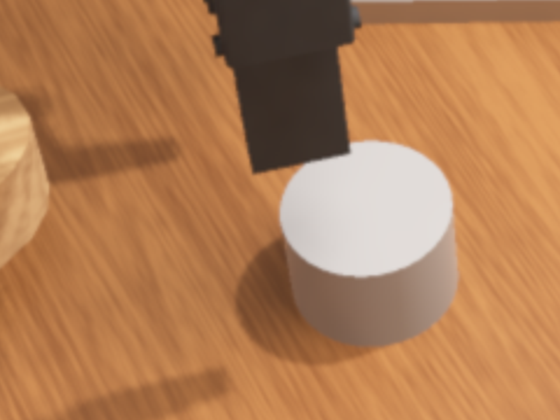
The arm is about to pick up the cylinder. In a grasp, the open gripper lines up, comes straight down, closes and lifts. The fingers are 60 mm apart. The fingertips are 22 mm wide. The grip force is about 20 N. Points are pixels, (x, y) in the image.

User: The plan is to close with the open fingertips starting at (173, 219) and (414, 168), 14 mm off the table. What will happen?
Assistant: A finger hits the cylinder on the way in.
